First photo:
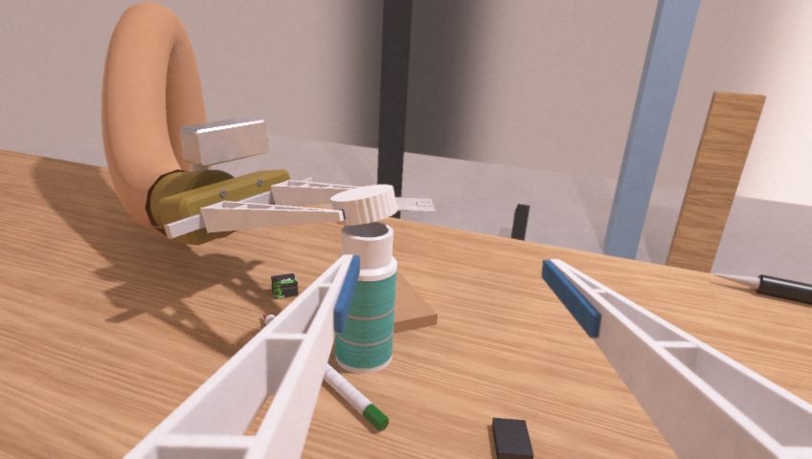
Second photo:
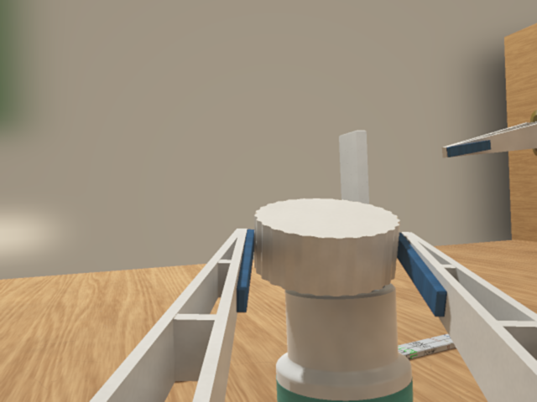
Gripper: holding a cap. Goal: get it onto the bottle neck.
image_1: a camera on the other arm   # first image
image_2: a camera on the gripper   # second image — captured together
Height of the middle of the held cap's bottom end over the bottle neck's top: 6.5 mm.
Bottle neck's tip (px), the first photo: (367, 229)
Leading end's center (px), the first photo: (366, 215)
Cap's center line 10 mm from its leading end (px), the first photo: (363, 200)
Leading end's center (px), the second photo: (324, 266)
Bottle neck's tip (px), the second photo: (339, 286)
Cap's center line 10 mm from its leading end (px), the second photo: (325, 232)
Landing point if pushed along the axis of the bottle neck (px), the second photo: (324, 290)
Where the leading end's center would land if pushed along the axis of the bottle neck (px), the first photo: (366, 225)
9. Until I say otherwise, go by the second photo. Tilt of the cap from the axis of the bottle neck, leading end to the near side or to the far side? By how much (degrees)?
Far side, 13°
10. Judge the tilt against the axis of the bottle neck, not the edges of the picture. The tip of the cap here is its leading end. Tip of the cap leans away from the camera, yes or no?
Yes
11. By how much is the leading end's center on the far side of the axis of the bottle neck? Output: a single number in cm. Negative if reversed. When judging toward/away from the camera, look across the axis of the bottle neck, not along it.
-0.57
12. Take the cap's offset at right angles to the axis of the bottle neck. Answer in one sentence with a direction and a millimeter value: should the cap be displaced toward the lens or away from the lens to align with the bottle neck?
It should be displaced 5.7 mm away from the lens.
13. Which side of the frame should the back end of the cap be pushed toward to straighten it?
Left
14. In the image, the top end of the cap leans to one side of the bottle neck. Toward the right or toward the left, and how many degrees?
Toward the right, 5°
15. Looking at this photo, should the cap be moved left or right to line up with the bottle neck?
It should be moved right.
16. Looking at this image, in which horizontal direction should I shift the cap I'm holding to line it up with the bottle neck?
To the right.
